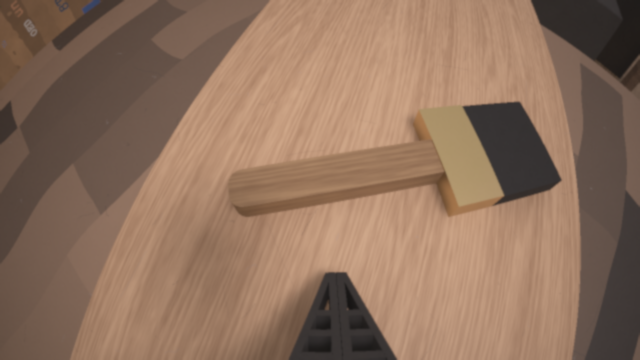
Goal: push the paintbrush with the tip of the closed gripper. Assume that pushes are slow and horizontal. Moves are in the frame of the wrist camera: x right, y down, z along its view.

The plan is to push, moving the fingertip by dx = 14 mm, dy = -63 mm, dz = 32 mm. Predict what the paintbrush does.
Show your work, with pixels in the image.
The push goes from [335, 281] to [360, 133].
In the image, it goes mostly up.
The center of mass is at [444, 159].
The push's line passes left of the center of mass.
Pushing up, left of the center of mass, turns it clockwise.
Answer: It slides, and turns clockwise by about 25° (seen from above).
